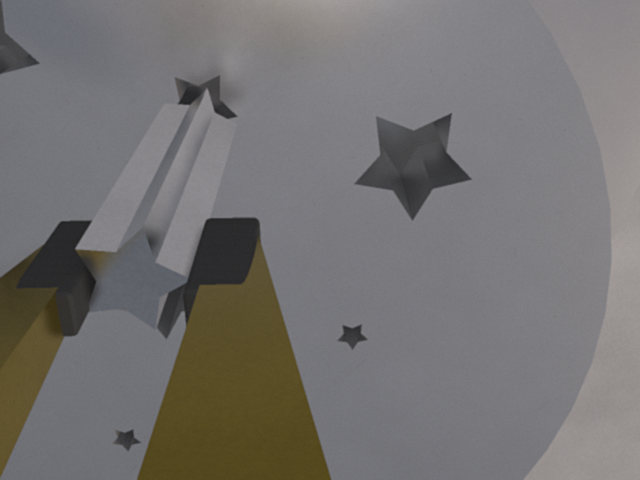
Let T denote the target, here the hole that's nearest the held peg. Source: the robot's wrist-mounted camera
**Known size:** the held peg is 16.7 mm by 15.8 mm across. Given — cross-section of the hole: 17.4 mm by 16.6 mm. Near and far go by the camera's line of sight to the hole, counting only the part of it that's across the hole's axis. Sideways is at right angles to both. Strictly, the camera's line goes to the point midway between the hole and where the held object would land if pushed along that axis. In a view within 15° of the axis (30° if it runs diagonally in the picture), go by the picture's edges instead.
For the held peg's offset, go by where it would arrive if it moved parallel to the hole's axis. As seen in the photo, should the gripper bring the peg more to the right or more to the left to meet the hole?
It should bring it more to the left.
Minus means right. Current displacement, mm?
-1 mm
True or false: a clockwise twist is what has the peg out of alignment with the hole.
False
